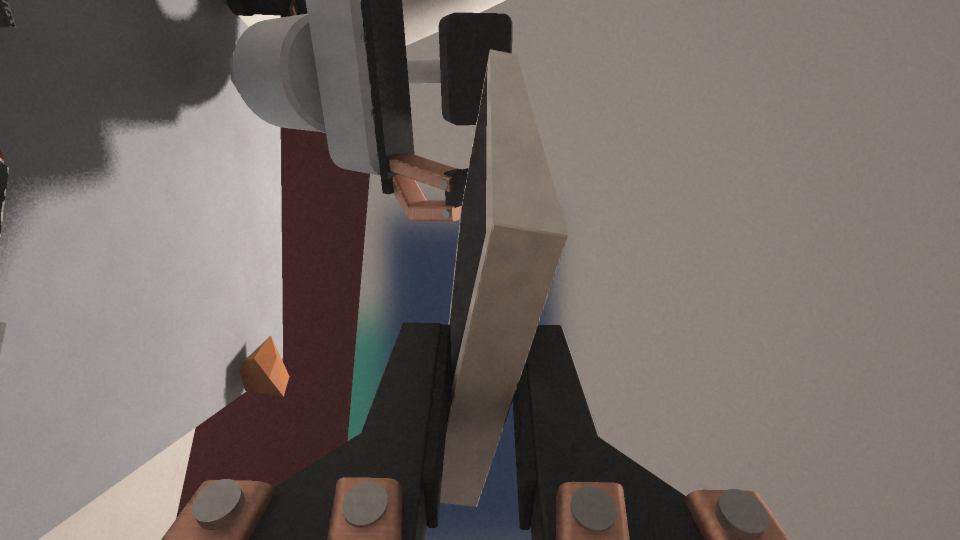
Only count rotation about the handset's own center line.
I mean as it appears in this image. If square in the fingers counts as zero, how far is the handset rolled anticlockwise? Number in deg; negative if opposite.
-10

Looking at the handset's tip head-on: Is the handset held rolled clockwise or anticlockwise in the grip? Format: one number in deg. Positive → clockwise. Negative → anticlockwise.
-10

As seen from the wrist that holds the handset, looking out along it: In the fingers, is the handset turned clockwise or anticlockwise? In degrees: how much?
Clockwise, 10°

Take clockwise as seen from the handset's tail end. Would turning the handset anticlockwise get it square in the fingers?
Yes
